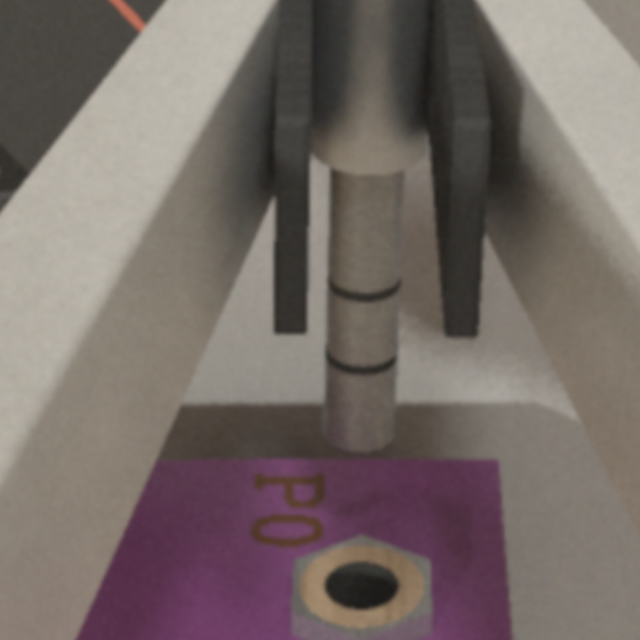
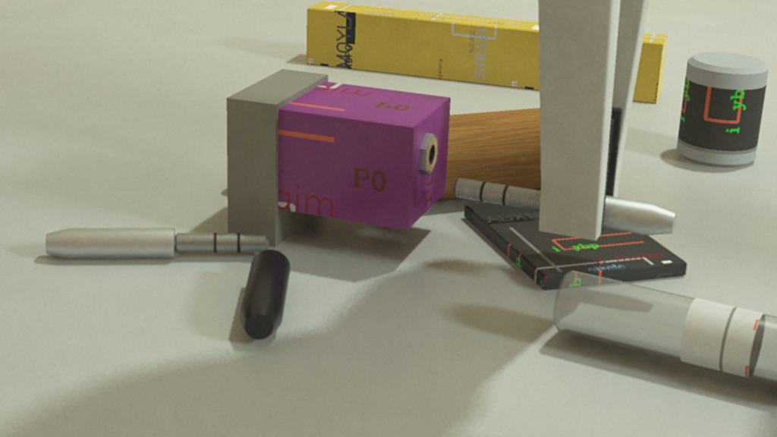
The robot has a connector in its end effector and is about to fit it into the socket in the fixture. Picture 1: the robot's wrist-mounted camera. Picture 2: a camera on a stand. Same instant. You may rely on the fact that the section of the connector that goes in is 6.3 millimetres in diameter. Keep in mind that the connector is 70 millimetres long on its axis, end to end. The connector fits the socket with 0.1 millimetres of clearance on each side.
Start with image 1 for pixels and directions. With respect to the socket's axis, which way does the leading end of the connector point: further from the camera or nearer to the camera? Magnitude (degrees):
0°
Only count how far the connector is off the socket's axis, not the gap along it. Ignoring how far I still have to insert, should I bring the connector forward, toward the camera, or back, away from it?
I should bring it forward.
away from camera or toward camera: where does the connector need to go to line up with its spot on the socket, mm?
toward camera, 10 mm
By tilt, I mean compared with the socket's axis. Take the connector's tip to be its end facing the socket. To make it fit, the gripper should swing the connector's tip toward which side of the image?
Right
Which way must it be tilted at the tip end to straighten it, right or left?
right
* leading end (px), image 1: (358, 439)
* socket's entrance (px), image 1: (361, 585)
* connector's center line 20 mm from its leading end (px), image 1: (364, 247)
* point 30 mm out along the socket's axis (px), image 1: (356, 294)
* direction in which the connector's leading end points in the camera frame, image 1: [-0.01, 0.90, 0.45]
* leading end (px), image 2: (455, 187)
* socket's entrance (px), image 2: (431, 154)
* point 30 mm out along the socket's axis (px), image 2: (523, 167)
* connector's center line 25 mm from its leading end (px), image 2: (530, 199)
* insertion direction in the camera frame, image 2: [-0.94, -0.15, 0.30]
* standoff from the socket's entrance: 9 mm
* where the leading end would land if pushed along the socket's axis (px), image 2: (430, 183)
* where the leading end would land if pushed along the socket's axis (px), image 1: (360, 515)
